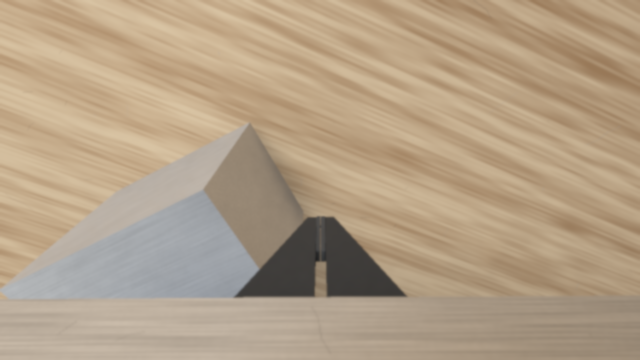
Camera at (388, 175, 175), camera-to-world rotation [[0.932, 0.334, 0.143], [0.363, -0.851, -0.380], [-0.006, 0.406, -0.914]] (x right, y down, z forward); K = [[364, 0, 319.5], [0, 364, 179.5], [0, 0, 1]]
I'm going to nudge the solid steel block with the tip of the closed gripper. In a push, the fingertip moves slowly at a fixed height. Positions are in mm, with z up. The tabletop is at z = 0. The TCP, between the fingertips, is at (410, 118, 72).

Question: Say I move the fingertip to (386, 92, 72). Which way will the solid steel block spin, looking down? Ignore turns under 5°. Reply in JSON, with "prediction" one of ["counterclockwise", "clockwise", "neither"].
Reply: {"prediction": "neither"}
